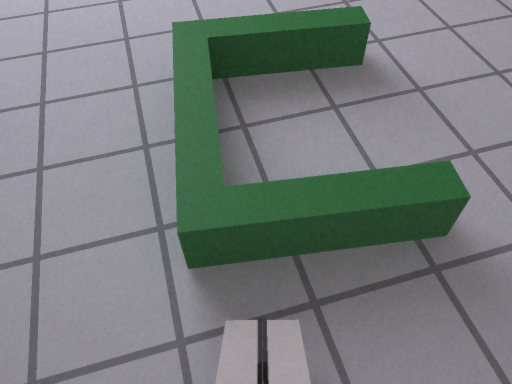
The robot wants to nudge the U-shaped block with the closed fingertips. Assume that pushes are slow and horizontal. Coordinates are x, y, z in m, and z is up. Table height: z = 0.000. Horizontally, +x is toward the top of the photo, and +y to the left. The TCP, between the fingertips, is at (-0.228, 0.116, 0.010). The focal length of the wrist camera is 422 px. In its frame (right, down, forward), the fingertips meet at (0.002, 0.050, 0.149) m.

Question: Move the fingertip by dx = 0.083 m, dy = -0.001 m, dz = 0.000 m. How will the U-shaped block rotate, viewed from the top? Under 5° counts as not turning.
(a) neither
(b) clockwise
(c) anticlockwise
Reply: a

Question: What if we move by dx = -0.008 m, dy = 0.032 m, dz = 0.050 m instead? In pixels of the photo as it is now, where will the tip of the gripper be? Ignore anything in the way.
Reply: (132, 292)

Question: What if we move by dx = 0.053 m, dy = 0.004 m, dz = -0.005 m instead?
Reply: (251, 217)

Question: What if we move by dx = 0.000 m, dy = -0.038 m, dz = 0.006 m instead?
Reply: (373, 326)
